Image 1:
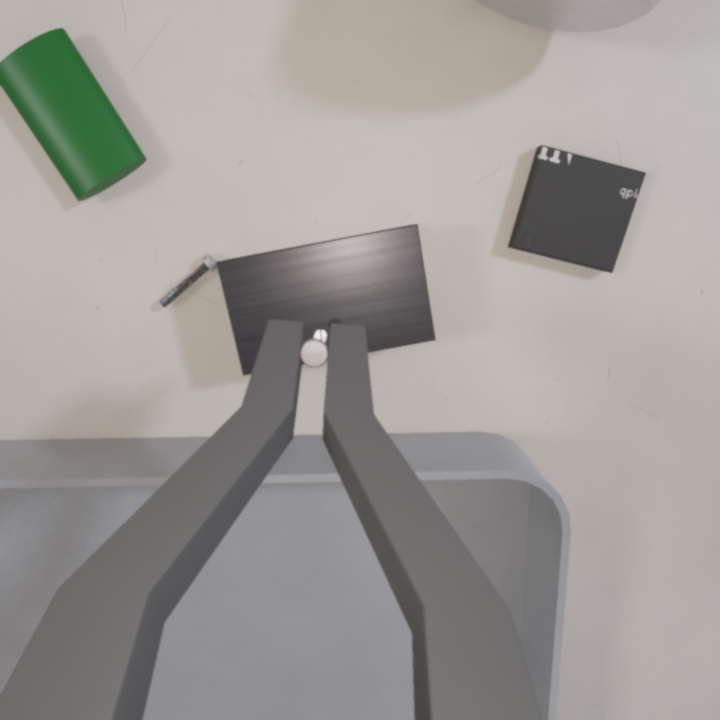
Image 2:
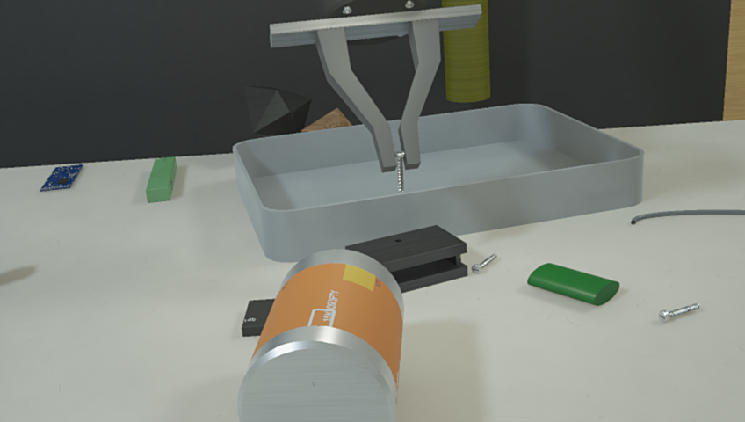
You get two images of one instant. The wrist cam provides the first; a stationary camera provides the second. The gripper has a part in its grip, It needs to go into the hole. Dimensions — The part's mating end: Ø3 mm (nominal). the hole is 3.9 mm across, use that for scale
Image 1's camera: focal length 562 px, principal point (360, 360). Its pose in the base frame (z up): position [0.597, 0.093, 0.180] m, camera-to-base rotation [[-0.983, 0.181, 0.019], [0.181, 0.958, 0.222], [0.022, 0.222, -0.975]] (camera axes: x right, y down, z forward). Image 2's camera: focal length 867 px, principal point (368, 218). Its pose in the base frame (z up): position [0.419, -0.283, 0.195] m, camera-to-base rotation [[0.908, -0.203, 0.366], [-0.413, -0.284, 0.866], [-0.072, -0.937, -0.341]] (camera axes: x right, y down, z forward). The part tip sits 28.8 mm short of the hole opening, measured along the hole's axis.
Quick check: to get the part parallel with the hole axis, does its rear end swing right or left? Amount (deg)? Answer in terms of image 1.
Right, 1°

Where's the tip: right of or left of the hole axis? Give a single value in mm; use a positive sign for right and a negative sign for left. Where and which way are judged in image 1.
-2.8

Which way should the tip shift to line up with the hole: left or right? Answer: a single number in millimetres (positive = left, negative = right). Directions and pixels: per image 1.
-2.8

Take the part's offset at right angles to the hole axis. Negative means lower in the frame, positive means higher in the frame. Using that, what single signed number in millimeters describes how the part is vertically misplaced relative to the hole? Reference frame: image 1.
+2.0 mm

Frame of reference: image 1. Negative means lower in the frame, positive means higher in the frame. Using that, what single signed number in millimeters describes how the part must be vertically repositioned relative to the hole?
-2.0 mm
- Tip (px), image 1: (320, 335)
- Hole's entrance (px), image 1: (335, 324)
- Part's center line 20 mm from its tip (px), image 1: (314, 352)
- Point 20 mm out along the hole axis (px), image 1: (333, 337)
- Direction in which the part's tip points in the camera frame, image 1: [-0.01, -0.21, 0.98]
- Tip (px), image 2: (401, 191)
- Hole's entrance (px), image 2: (398, 240)
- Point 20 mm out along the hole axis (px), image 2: (396, 206)
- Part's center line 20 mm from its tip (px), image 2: (399, 155)
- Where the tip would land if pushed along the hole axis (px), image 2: (404, 241)
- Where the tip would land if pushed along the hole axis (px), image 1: (325, 317)

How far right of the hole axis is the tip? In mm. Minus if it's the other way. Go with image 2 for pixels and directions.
3.2

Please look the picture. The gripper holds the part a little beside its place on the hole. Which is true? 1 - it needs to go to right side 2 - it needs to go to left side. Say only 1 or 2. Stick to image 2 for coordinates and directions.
2
